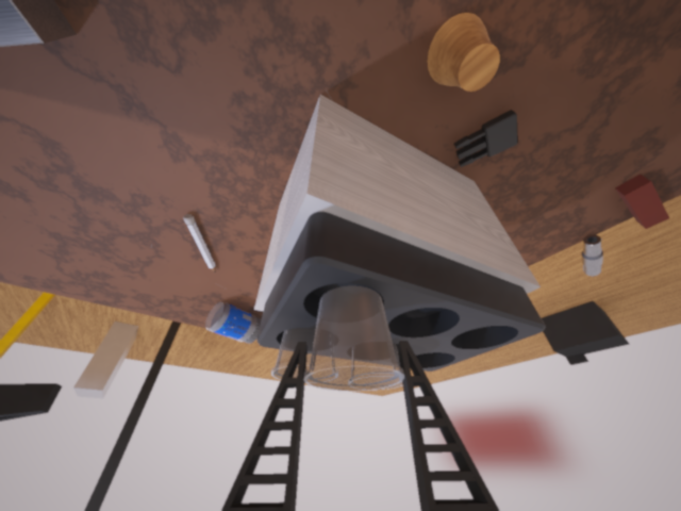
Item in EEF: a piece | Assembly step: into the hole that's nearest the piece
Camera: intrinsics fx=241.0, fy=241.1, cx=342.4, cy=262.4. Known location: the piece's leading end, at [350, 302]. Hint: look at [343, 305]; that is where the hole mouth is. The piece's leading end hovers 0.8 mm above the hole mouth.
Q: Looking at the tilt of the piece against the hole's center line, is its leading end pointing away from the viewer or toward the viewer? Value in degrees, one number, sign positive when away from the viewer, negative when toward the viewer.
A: 0

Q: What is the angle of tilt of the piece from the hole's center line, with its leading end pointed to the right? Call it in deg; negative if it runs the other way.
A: 0

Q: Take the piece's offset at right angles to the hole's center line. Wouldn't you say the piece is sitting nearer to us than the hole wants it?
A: Yes

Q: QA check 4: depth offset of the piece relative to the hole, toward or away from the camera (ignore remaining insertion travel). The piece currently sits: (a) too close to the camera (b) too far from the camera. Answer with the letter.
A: a

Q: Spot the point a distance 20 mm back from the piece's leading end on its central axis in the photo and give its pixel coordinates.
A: [352, 347]

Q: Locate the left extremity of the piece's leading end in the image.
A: [320, 303]

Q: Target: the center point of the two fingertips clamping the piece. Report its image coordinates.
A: [352, 344]

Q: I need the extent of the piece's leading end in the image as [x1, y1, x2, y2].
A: [320, 285, 381, 316]

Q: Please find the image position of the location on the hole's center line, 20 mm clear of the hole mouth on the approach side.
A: [344, 348]

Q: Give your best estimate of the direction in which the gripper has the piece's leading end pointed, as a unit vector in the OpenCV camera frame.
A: [-0.01, -0.78, 0.63]

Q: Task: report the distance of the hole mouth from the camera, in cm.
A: 11.4 cm

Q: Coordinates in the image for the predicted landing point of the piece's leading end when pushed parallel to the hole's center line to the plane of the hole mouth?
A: [350, 301]

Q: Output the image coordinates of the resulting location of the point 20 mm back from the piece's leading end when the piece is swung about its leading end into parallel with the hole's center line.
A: [352, 347]
